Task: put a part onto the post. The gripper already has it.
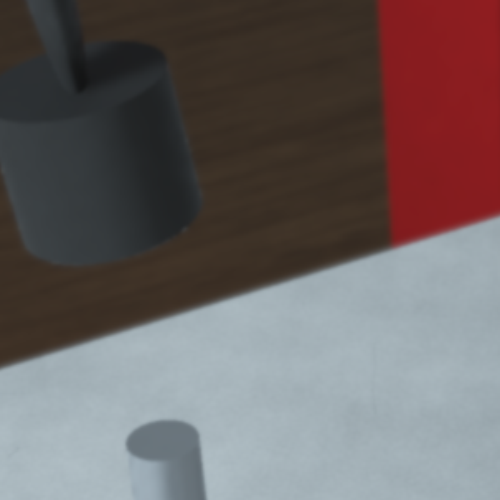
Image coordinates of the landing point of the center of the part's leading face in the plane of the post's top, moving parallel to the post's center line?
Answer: [143, 447]

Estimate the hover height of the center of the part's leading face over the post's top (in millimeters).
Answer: 28.7 mm

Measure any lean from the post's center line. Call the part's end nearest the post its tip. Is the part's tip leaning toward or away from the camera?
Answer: It's leaning toward the camera.

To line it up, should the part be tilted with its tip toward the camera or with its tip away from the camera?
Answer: Tilt it 2° with its tip away from the camera.

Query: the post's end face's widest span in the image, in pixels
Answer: 74 px

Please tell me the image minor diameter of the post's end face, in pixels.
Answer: 41 px

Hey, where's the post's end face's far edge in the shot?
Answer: [160, 420]

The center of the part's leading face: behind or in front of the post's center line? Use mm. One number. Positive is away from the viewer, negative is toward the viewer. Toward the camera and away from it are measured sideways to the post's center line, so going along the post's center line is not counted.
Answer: -0.9

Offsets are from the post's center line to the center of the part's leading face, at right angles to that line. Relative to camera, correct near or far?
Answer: Far

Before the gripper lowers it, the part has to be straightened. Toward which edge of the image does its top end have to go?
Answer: Right

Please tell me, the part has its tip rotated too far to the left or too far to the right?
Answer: Too far to the right.

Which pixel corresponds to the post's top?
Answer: [162, 440]

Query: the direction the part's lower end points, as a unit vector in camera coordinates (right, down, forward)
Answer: [0.15, 0.85, 0.51]

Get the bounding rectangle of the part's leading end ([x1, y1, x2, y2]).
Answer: [24, 178, 203, 266]
